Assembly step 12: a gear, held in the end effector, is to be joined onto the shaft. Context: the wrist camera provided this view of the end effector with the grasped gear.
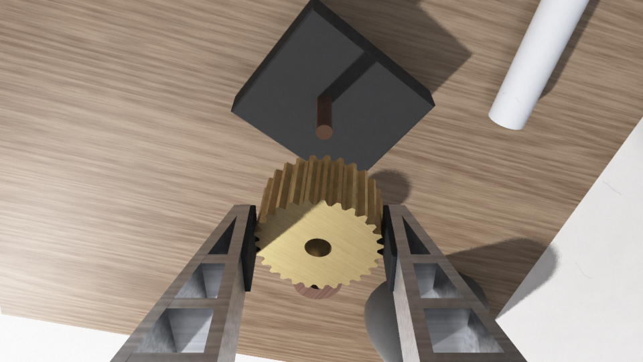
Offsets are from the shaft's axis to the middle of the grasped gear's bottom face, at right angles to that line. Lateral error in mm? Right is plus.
-1 mm
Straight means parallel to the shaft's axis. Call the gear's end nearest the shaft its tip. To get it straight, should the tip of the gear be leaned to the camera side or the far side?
Lean it 5° to the far side.
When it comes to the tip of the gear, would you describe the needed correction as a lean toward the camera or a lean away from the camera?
Away
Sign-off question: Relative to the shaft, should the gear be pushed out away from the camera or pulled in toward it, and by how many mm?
In toward the camera, 1 mm
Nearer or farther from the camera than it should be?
farther
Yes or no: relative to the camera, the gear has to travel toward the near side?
Yes
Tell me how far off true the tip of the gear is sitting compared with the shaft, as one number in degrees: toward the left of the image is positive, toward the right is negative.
-4°
